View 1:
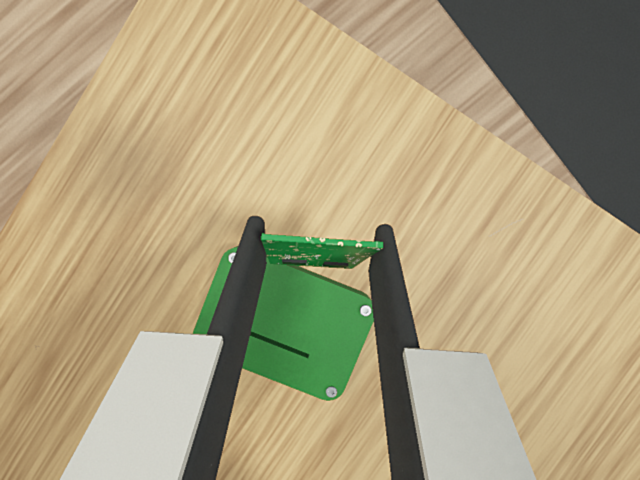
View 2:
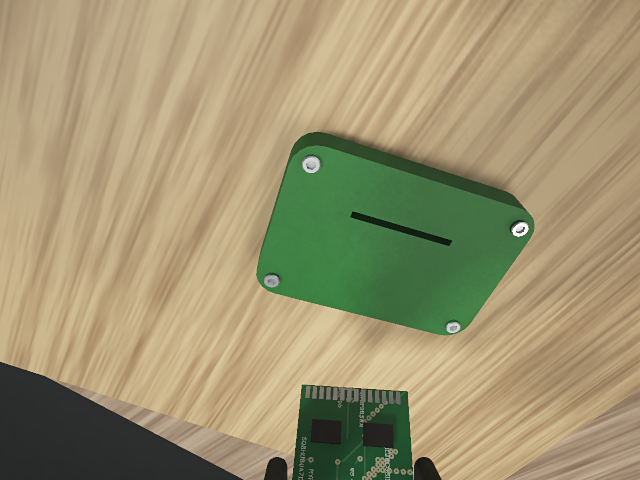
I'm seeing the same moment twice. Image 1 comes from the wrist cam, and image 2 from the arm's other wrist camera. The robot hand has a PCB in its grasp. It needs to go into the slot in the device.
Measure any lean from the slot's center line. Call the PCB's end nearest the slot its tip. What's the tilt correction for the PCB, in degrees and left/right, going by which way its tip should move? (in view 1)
5.1° right

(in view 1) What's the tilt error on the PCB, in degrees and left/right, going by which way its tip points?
5.1° left

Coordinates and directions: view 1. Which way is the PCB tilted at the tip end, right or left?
Left

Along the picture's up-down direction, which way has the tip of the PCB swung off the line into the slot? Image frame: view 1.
Downward

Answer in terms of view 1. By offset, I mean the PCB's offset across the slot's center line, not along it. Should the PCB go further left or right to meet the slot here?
left

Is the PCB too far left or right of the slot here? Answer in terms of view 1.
right

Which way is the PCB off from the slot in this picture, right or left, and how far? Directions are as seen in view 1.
Right, 16.3 mm

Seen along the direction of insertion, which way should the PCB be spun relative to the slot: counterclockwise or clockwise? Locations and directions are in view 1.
It should be spun clockwise.

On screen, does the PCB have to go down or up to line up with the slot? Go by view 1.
Down

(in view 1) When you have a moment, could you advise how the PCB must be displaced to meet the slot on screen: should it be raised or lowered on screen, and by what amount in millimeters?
Lowered, 39.4 mm
